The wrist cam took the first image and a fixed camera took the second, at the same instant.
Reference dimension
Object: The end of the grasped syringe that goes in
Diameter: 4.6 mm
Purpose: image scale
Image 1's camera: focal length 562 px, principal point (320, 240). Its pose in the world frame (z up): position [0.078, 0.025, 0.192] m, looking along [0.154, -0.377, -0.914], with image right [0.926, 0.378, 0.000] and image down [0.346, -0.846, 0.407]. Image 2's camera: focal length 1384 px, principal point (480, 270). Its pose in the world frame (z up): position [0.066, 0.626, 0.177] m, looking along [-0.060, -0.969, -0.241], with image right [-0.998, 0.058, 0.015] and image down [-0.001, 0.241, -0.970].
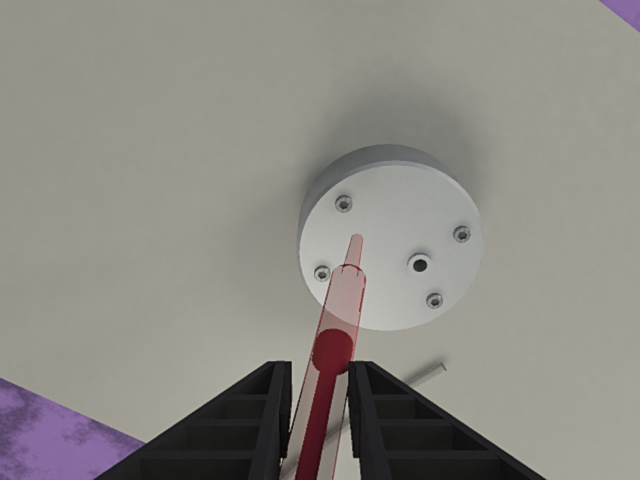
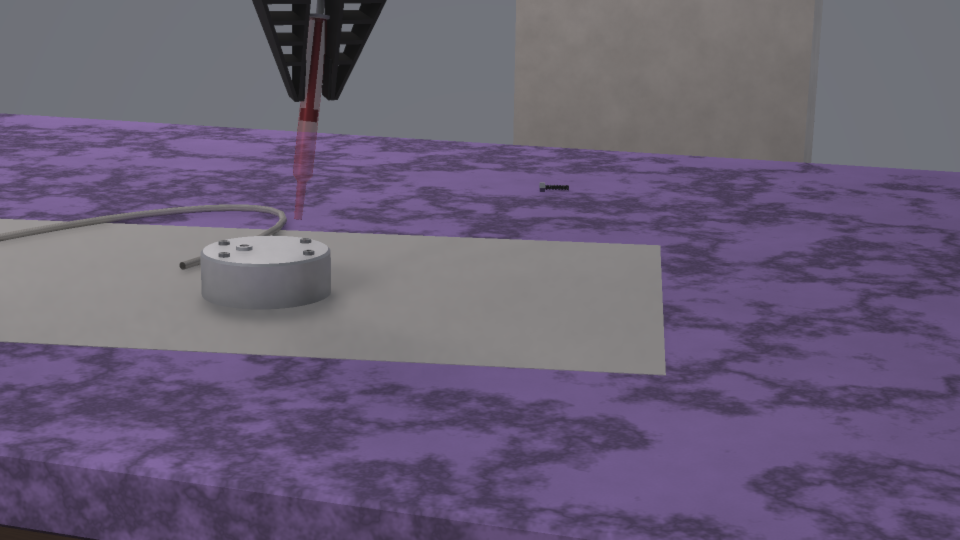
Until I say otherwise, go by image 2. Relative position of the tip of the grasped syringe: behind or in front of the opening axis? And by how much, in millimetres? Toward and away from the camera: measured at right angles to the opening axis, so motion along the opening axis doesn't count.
9 mm in front

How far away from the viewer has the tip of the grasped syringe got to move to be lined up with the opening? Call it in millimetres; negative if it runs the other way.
+9

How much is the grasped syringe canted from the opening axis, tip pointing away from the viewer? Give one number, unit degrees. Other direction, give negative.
-8.8

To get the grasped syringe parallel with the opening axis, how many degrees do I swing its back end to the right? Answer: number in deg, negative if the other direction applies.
-7.1

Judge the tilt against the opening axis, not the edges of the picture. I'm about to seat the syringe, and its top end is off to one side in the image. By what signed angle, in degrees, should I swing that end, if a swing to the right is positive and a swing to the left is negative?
-7.1°

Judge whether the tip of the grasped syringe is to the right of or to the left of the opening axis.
right

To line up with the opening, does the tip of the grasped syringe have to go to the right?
no

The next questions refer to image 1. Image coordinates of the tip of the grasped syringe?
(357, 238)

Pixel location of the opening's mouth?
(420, 265)

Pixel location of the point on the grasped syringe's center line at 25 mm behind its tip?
(346, 286)

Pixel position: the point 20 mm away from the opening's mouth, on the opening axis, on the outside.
(430, 295)

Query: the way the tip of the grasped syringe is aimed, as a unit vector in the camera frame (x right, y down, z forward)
[0.16, -0.50, 0.85]

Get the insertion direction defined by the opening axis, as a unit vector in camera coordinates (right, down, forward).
[0.00, -0.41, 0.91]

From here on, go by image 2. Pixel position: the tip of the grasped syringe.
(297, 219)

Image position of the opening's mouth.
(244, 245)

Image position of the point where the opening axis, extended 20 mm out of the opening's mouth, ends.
(243, 205)

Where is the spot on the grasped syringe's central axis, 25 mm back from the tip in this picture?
(303, 167)

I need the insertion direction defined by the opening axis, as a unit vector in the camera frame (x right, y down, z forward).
[-0.02, 0.97, 0.24]

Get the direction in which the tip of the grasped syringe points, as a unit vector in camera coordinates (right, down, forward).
[-0.11, 0.99, 0.07]

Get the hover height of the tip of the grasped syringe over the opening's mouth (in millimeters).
15

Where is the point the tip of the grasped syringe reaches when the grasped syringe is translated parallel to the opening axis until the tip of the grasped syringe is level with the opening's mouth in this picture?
(298, 248)

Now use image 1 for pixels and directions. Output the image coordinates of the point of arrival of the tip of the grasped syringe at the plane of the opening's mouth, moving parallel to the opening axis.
(354, 220)
